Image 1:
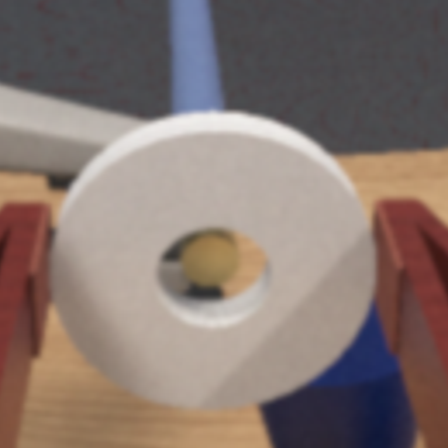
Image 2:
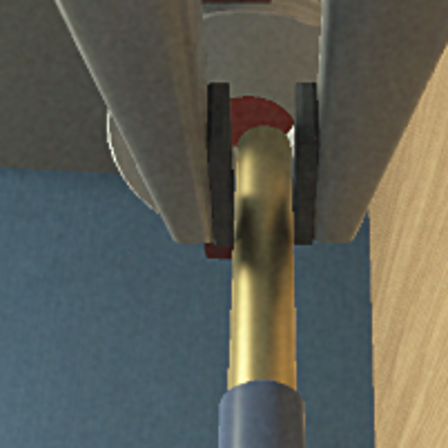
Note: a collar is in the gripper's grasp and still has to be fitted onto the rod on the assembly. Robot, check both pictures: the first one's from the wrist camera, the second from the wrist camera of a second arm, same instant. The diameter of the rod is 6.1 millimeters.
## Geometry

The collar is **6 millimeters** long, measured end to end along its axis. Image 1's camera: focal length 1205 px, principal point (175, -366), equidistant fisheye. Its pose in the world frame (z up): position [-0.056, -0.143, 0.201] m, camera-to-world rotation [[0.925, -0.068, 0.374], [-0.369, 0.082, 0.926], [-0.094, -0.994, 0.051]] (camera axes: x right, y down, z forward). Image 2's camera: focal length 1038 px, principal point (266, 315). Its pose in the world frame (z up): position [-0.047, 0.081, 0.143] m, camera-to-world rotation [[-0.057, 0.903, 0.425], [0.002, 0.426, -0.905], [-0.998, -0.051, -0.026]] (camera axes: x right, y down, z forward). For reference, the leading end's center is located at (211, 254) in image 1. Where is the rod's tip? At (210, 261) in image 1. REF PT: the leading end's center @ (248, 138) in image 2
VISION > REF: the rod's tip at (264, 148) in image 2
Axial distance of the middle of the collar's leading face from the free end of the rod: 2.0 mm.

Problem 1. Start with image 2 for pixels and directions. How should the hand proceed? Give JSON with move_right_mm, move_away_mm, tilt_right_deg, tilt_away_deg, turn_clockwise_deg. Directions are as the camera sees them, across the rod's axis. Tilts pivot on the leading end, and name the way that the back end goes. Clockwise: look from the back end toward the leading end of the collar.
{"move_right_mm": 1.8, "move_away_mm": -0.1, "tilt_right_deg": 0, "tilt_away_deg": 0, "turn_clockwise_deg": 0}
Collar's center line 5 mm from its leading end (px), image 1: (213, 275)
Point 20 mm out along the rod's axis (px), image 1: (218, 354)
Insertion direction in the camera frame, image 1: [-0.01, 0.07, 1.00]
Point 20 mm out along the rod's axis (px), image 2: (265, 50)
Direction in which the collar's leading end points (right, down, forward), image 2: [-0.01, 0.73, -0.69]
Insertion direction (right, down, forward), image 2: [0.00, 0.73, -0.69]
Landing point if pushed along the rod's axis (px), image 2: (248, 148)
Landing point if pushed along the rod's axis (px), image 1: (210, 247)
